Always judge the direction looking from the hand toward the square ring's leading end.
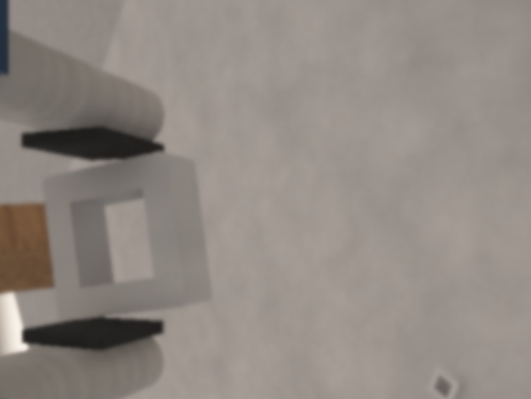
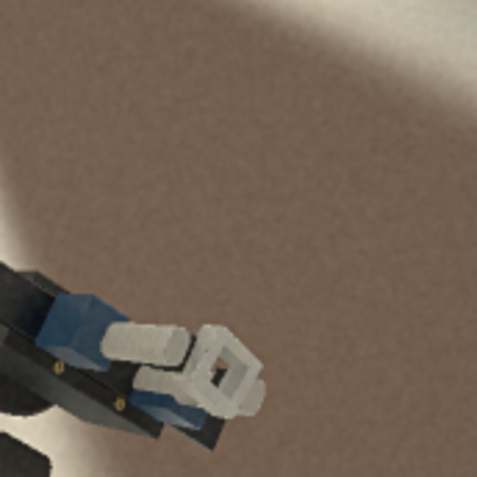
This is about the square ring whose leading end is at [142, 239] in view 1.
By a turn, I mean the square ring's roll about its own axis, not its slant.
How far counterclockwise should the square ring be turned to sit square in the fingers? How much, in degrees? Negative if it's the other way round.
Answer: -8
